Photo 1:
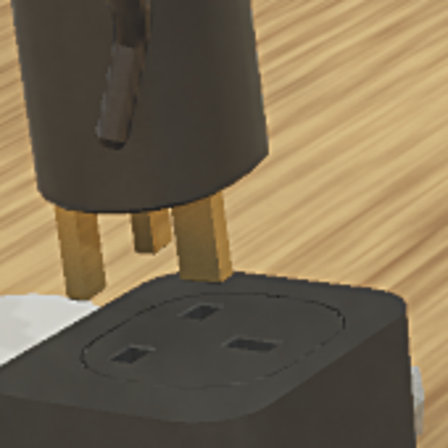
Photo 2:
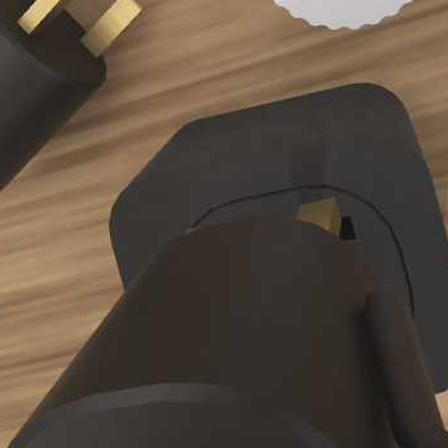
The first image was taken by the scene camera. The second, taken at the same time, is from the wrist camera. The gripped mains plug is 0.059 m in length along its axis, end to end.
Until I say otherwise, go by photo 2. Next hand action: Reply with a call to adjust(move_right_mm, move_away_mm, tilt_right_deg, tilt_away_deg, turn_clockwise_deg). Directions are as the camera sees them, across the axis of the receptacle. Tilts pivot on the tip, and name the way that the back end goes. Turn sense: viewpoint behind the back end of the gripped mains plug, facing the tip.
adjust(3.3, 7.4, 3, 0, 2)
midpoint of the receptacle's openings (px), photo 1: [213, 338]
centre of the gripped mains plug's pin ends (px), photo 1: [168, 275]
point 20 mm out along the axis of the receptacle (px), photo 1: [204, 225]
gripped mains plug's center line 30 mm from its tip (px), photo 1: [146, 107]
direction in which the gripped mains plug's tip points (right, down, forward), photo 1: [0.11, 0.96, 0.25]
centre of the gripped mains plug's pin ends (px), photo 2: [278, 274]
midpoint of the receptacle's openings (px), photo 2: [293, 288]
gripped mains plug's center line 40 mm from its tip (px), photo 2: [227, 433]
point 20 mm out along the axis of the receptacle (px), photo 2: [283, 351]
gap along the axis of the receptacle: 10 mm
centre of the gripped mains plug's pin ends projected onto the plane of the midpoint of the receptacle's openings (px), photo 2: [283, 248]
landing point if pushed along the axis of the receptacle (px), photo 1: [173, 332]

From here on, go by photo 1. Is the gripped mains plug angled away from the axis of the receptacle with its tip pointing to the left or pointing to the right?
right

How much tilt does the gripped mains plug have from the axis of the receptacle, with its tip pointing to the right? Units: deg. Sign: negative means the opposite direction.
+3

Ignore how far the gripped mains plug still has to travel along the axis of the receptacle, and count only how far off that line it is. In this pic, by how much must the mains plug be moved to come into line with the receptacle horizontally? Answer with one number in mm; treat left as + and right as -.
-7 mm
